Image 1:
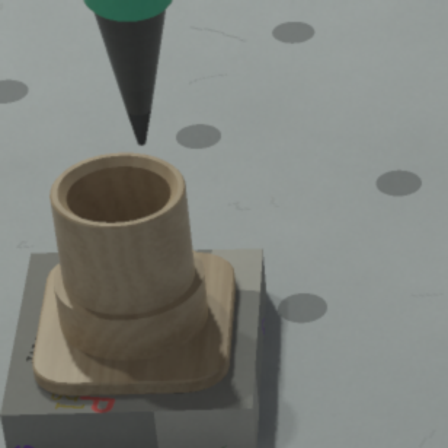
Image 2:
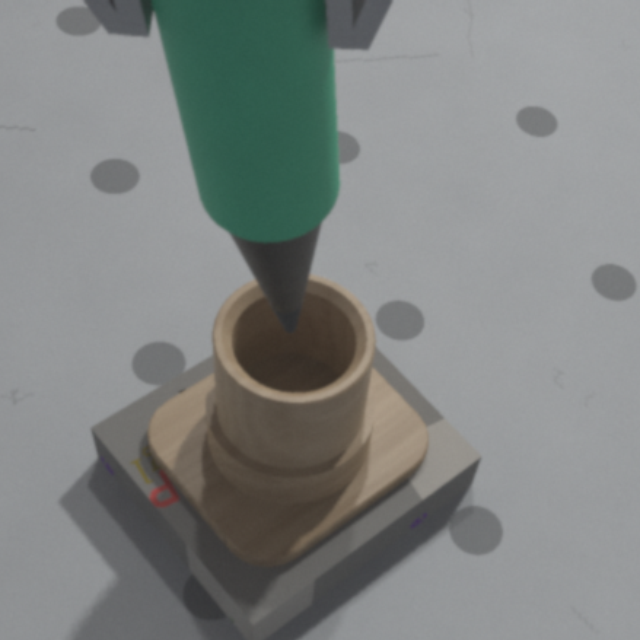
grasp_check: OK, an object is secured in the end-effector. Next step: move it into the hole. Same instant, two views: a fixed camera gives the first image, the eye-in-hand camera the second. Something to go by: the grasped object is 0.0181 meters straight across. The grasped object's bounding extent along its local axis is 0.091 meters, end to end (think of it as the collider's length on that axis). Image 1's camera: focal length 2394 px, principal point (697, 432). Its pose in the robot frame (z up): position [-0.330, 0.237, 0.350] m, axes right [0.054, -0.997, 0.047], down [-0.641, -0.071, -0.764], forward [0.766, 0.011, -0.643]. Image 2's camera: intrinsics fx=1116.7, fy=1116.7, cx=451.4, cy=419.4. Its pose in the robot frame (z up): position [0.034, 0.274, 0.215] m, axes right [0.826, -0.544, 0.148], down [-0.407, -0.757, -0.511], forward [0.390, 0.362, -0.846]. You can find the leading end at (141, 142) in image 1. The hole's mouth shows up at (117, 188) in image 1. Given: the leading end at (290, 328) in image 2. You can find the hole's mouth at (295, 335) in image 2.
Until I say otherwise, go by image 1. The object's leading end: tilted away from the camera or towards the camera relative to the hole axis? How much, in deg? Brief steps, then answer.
Leading end at (141, 142)
30 mm back along its center line: (131, 30)
If it were straight, that would be at (126, 17)
The difference has a component of 12.0 px towards the camera
At about 2.55 px/mm, that's 12.0 / 2.55 = 4.7 mm
Its top leans asin(4.7 / 30) = 9° that way, so its leading end points away from the camera
Final answer: Away, 9°

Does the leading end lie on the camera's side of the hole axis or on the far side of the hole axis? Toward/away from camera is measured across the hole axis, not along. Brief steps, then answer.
Image 1: leading end at (141, 142), hole at (117, 188)
Image 2: leading end at (290, 328), hole at (295, 335)
Let g be the gap along the axis, d the offset away from image 1's camera, and s the offset to the right in image 1
s ≈ 6.1 mm
In image 1 it looks 9.0 mm out along the axis: 0.83 g + 0.56 d = 9.0
In image 2 it looks -0.8 mm across the axis (right is positive): 0.66 d + 0.75 s = -0.8
Solving: g = 16.3 mm, d = -8.1 mm
Final answer: Camera's side

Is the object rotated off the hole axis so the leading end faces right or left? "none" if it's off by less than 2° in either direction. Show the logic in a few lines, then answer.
Leading end at (141, 142)
30 mm back along its center line: (131, 30)
If it were straight, that would be at (126, 17)
The difference has a component of 3.4 px right
At about 5.07 px/mm, that's 3.4 / 5.07 = 0.7 mm
Its top leans asin(0.7 / 30) = 1° that way, so its leading end points left
Final answer: none
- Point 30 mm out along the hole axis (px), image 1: (102, 69)
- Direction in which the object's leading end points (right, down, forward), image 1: [-0.11, 0.66, 0.75]
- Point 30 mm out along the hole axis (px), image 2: (300, 224)
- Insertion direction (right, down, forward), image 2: [-0.15, 0.51, 0.85]
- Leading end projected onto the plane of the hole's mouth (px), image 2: (287, 383)
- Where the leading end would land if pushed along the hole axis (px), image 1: (149, 207)

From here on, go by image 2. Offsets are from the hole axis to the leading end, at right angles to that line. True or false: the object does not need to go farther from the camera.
False

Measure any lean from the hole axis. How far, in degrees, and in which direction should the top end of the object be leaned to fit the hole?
5° to the right
